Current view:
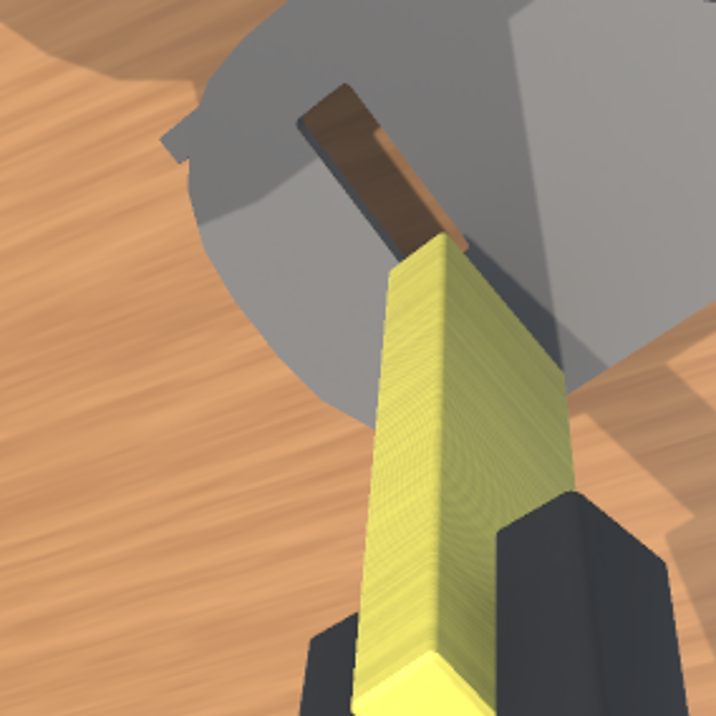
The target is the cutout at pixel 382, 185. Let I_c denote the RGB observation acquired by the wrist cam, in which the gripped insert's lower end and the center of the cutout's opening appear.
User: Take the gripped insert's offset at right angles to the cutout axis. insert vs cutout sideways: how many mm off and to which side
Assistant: 9.9 mm, right
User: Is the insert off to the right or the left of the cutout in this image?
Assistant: The right
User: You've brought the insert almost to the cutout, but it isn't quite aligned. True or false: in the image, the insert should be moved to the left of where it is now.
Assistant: True
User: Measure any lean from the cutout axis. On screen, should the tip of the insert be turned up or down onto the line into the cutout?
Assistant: down
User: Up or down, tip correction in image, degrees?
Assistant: Down 2°
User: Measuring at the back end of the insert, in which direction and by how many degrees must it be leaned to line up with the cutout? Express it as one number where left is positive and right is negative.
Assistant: +18°
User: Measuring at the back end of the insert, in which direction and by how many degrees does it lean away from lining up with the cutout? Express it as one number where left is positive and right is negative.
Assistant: -18°
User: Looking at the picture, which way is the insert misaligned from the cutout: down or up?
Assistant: Down
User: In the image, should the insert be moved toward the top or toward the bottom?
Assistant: Top
